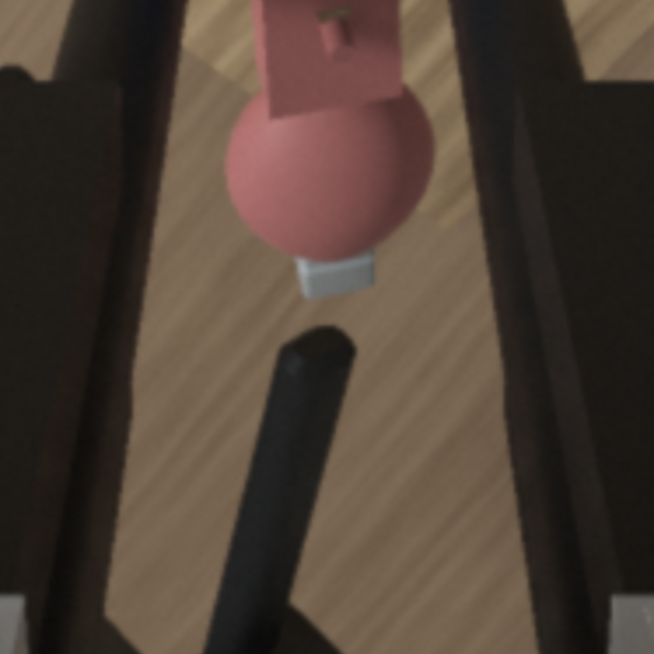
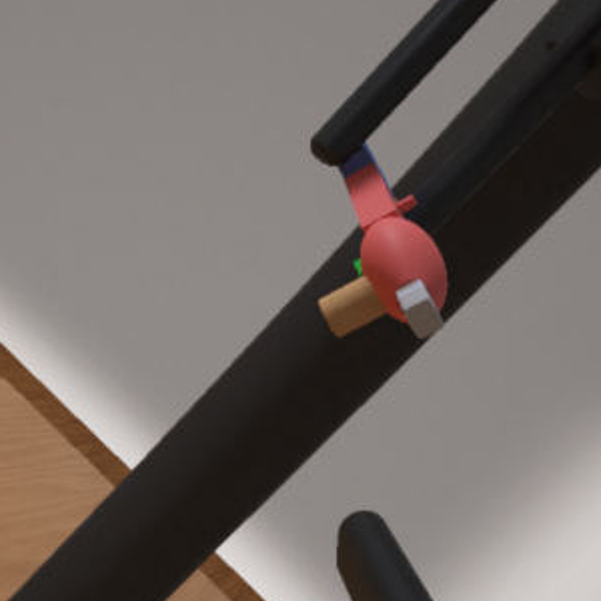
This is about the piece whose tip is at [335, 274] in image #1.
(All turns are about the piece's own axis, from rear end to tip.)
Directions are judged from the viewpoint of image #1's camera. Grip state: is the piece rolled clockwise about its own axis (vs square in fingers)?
No
